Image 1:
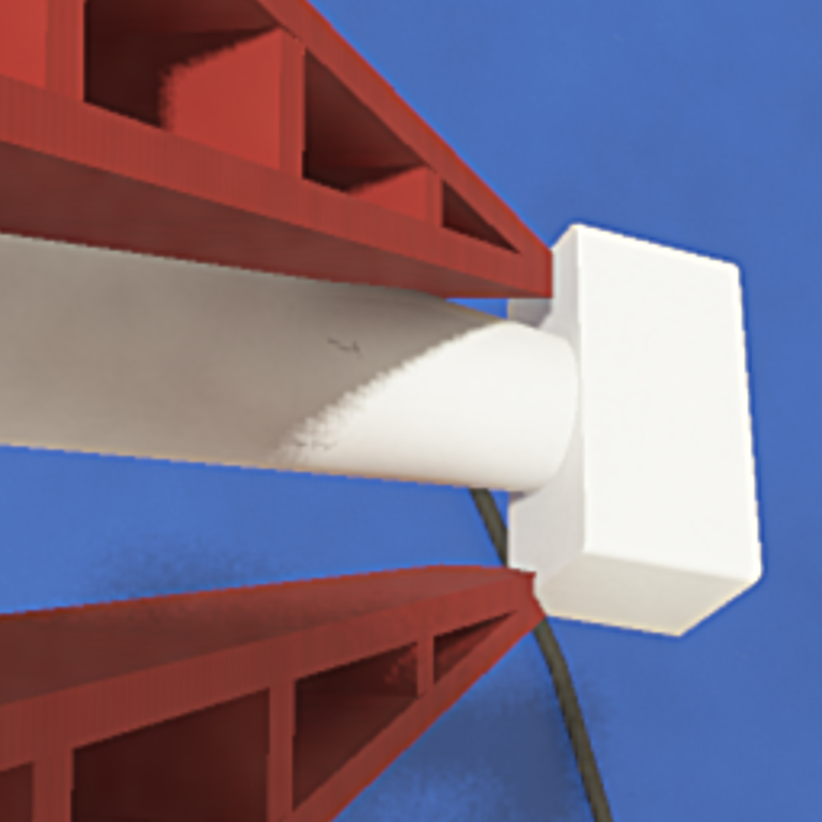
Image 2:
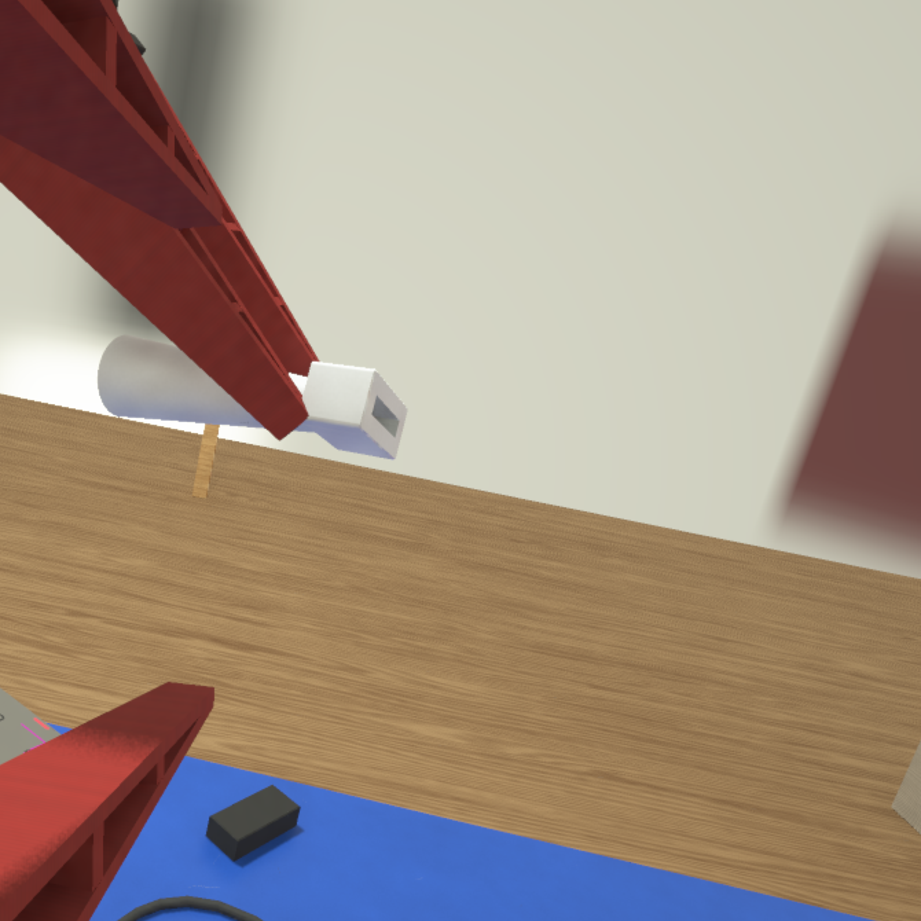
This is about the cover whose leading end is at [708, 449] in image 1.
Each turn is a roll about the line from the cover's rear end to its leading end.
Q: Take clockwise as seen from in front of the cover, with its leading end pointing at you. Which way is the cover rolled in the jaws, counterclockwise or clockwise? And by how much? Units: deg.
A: clockwise, 26.0°
